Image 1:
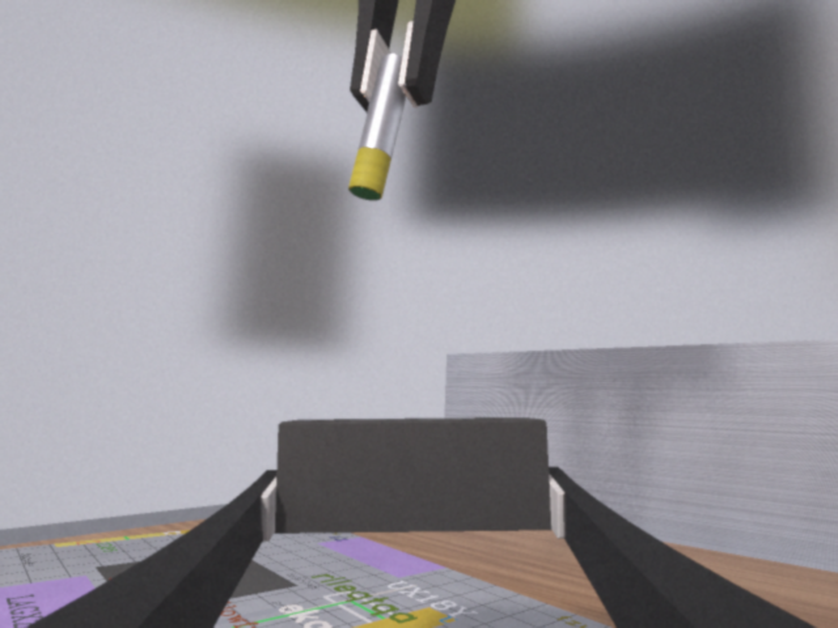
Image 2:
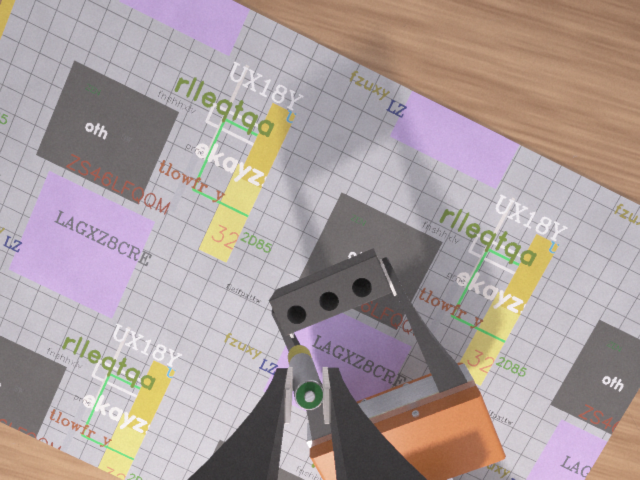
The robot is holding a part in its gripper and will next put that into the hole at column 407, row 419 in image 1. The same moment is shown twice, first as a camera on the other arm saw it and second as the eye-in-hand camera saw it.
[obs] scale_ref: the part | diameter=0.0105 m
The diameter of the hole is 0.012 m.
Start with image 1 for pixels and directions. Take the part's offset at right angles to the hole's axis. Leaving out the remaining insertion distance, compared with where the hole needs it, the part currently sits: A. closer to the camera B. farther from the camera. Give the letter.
A

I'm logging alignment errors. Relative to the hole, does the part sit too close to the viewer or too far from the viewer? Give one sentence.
It sits too close to the viewer.

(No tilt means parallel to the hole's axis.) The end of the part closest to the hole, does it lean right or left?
It leans left.
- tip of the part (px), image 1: (365, 194)
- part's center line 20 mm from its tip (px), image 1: (379, 133)
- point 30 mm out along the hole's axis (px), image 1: (406, 315)
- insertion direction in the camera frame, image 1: [0.01, 0.99, -0.16]
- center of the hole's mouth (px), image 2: (329, 301)
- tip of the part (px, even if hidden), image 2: (299, 356)
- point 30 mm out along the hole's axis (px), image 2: (326, 316)
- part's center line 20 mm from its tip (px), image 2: (303, 371)
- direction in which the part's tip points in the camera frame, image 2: [-0.13, -0.03, 0.99]
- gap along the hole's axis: 66 mm
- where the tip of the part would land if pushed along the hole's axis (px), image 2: (311, 311)
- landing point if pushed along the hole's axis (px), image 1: (363, 420)
